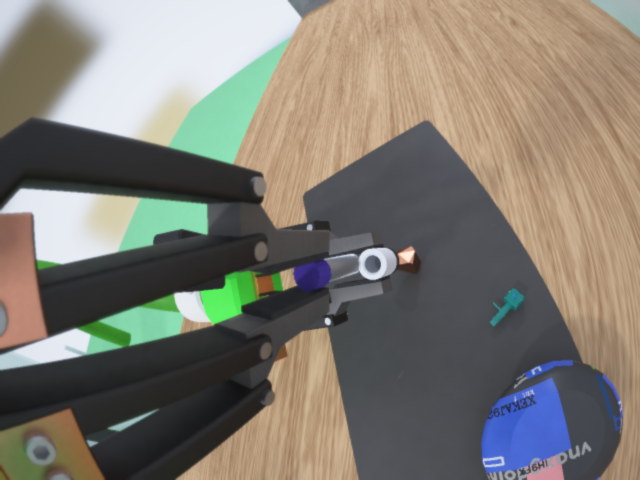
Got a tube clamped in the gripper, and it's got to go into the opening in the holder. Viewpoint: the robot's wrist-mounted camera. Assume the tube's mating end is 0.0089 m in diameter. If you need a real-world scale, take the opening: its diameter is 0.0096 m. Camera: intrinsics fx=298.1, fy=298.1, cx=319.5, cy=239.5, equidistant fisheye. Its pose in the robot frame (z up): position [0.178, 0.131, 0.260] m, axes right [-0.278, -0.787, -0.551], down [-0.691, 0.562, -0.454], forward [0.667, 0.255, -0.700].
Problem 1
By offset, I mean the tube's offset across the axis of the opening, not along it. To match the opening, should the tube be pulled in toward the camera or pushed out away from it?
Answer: Pushed out
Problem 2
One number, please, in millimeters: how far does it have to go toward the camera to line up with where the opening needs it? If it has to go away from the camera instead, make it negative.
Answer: -2.4 mm
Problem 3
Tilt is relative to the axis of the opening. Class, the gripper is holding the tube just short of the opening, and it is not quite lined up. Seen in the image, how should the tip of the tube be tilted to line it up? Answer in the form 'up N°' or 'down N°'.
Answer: down 1.9°
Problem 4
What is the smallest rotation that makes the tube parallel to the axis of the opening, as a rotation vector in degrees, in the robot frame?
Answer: [1, 2, 0]
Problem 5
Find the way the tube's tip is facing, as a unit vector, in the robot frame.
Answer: [0.44, -0.24, -0.87]
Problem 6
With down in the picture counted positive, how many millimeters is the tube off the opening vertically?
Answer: -2.0 mm
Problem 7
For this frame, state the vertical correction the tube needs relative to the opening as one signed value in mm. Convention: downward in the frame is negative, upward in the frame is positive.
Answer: -2.0 mm
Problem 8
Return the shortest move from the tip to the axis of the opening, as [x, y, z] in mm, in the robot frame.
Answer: [-0.6, 2.9, -1.0]
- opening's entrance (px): (372, 264)
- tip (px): (353, 263)
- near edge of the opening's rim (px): (380, 262)
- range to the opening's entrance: 15.7 cm
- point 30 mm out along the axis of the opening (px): (345, 269)
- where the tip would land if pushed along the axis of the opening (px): (375, 259)
